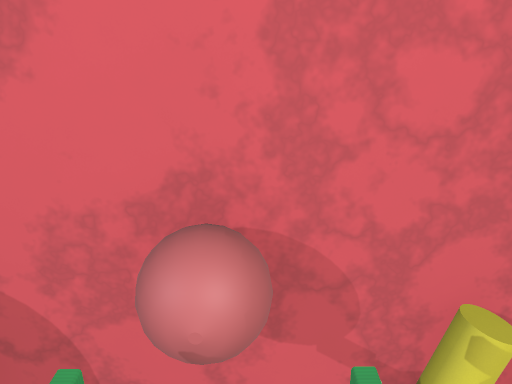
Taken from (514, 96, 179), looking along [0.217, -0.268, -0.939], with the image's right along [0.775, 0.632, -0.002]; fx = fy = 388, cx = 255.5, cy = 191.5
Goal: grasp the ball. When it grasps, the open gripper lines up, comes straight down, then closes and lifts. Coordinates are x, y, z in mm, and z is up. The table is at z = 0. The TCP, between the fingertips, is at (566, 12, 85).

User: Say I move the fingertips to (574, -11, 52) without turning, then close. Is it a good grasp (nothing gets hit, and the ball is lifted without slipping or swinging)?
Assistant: No.
